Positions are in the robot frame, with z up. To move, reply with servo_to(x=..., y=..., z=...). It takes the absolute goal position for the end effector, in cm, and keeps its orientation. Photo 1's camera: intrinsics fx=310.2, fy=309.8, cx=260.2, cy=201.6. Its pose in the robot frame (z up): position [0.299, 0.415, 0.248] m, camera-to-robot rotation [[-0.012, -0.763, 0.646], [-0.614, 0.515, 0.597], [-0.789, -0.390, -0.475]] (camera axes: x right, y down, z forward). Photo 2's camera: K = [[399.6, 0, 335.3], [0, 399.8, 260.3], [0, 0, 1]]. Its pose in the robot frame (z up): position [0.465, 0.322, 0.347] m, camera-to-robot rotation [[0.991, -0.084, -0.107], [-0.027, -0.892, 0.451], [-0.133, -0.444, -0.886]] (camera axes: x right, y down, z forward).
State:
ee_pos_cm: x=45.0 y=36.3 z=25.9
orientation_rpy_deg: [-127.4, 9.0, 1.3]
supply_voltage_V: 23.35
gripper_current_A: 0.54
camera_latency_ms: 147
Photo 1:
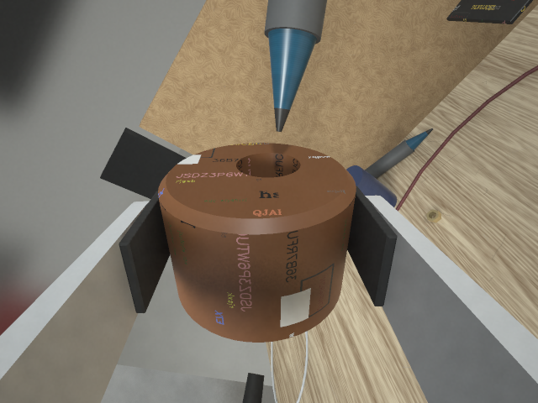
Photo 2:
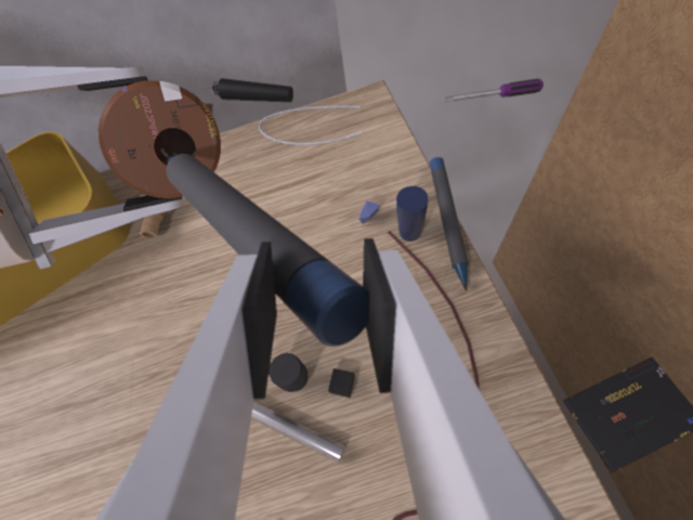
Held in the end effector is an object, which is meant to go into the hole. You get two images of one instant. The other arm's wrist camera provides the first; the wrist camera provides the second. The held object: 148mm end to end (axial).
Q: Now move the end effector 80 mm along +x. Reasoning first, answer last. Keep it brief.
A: Now at x=45.0 y=36.3 z=25.9
Move by x=8.0 y=0.0 z=0.0
x: 45.0 + 8.0 = 53.0
y: 36.3 + 0.0 = 36.3
z: 25.9 + 0.0 = 25.9
So: servo_to(x=53.0, y=36.3, z=25.9)

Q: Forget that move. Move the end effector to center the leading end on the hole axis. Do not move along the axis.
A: servo_to(x=45.2, y=36.6, z=26.1)
